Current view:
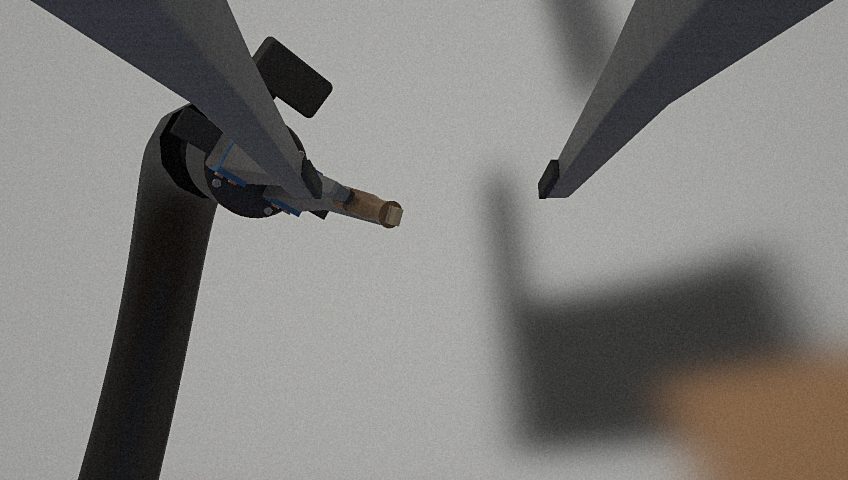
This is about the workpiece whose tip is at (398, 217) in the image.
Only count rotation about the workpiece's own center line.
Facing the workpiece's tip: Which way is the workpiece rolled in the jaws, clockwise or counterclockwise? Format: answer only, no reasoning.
Counterclockwise
